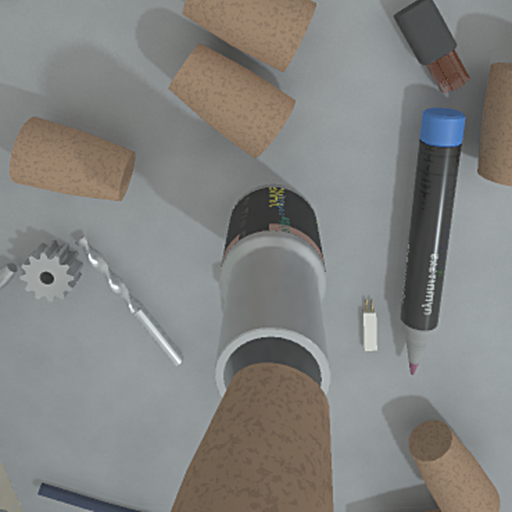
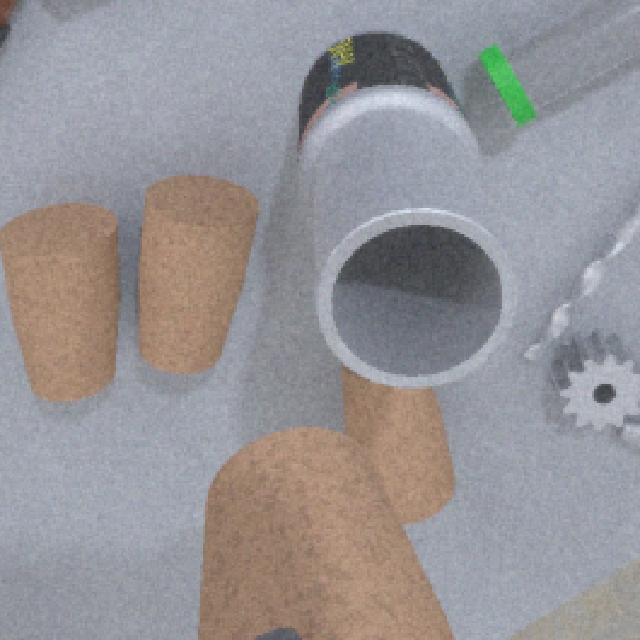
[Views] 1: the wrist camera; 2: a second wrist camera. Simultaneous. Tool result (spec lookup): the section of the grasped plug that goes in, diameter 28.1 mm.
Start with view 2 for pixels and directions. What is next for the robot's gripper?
Swing the grasped plug's tail end 10° to the left and 7° toward the viewer, pivoting on its tip. Move the grasped plug 21 mm to the right and 7 mm toward the viewer. Then push it straight in.
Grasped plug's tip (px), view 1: (278, 402)
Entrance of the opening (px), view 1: (272, 378)
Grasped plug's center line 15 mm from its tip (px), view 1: (264, 465)
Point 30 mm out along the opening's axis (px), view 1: (271, 469)
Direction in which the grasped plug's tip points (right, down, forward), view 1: [0.24, -0.39, 0.89]
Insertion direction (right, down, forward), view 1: [0.06, -0.29, 0.96]
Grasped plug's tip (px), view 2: (291, 493)
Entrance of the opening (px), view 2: (417, 302)
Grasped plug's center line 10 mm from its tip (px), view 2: (305, 560)
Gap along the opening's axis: 32 mm
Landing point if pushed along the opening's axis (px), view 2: (295, 348)
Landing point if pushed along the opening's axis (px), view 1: (277, 313)
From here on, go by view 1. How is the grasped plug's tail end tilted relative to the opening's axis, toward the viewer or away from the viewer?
Away
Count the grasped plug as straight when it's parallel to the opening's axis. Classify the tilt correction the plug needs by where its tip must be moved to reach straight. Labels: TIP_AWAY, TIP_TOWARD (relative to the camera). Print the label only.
TIP_AWAY
